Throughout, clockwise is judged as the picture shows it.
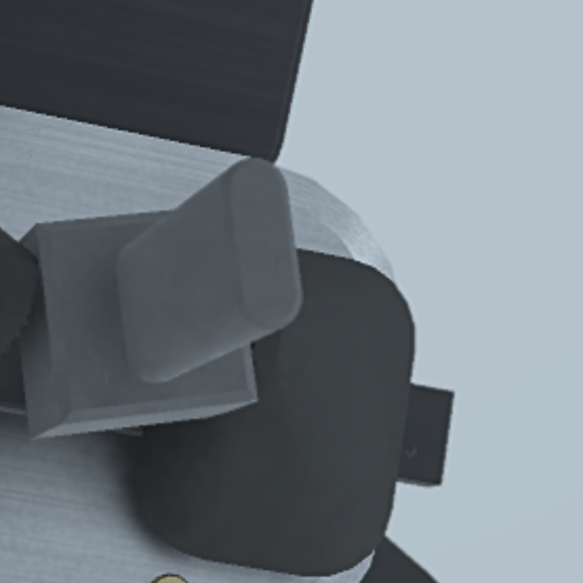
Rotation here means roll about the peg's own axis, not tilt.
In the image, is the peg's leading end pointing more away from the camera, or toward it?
Toward

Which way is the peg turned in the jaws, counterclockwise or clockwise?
Counterclockwise
